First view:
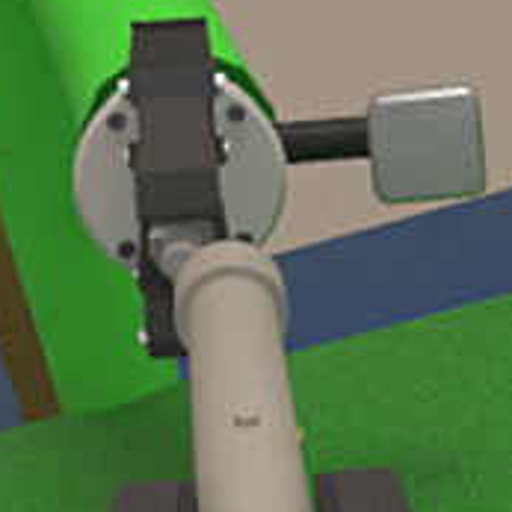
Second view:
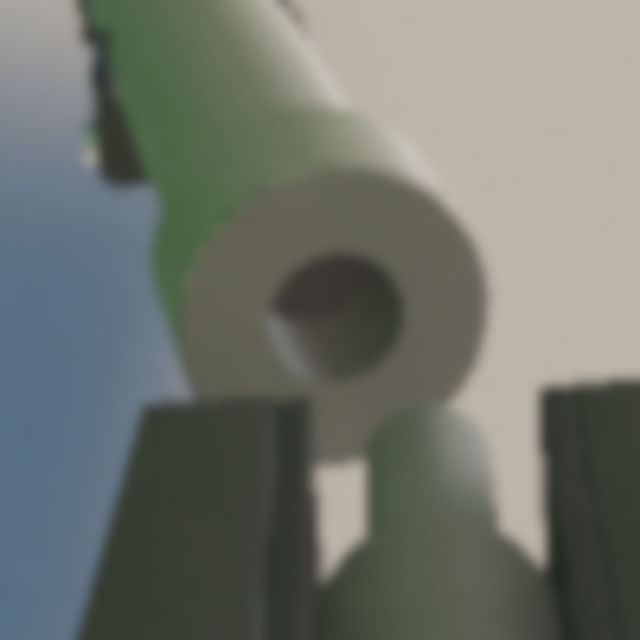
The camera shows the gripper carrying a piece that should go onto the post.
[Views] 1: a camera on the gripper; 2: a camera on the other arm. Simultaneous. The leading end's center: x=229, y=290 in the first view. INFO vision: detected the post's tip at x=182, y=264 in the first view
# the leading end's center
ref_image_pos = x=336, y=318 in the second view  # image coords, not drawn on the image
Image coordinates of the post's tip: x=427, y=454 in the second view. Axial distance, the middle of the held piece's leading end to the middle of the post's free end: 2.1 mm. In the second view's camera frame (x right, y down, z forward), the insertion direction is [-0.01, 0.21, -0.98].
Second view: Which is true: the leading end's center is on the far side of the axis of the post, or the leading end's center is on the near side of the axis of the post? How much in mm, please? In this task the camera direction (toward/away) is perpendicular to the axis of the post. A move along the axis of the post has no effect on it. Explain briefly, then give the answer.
Leading end at x=336, y=318, post at x=427, y=454
Gap along the axis ≈ 2.1 mm
Pushed straight on, it lands at x=336, y=333
Its miss has a component of 122.5 px to the near side
Scale that way ≈ 16.12 px/mm
Offset = 122.5 / 16.12 = 7.6 mm
Answer: 7.6 mm to the near side
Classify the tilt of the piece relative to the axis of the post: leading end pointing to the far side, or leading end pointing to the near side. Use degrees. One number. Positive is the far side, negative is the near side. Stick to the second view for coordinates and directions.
-1
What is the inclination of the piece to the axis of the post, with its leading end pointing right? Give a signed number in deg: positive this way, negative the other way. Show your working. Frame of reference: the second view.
Leading end at x=336, y=318
50 mm back along its center line: x=204, y=59
If it were straight, that would be at x=341, y=42
The difference has a component of 136.4 px left
At about 13.06 px/mm, that's 136.4 / 13.06 = 10.4 mm
Its tail end leans asin(10.4 / 50) = 12° that way, so its leading end points right
Answer: 12
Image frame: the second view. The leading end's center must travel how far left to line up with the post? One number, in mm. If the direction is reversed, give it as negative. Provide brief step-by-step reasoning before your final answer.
Leading end at x=336, y=318, post at x=427, y=454
Gap along the axis ≈ 2.1 mm
Pushed straight on, it lands at x=336, y=333
Its miss has a component of 88.7 px left
Scale that way ≈ 17.41 px/mm
Offset = 88.7 / 17.41 = 5.1 mm
Answer: -5.1
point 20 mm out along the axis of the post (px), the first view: x=182, y=289
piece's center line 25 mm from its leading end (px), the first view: x=236, y=359
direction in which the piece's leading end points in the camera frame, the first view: [-0.06, -0.31, 0.95]
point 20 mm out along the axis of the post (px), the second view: x=419, y=309
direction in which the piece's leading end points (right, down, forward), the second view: [0.20, 0.19, -0.96]
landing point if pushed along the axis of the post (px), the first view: x=228, y=287
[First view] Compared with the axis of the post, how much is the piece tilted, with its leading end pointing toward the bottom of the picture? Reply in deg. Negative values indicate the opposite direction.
-12
